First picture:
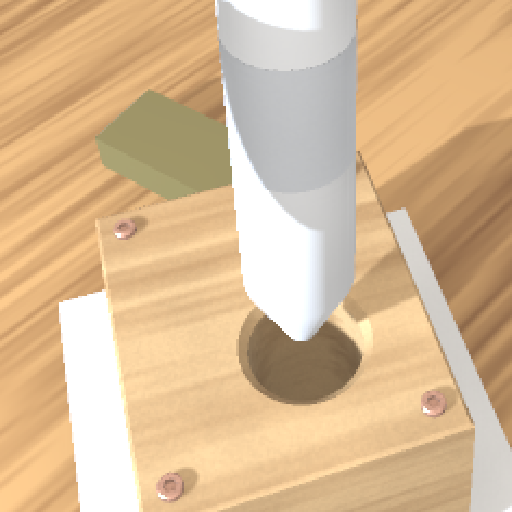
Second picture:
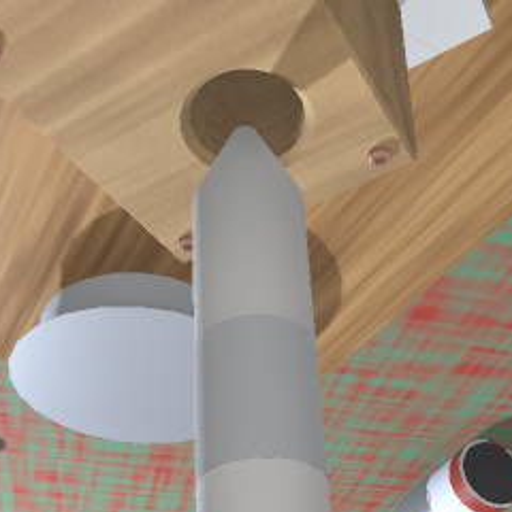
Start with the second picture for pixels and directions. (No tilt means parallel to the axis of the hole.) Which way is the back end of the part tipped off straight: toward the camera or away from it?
The back end is tipped toward the camera.
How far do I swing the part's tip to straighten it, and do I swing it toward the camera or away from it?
2°, toward the camera
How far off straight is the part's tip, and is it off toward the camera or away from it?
2°, away from the camera
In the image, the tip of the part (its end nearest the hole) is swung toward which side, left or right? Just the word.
left
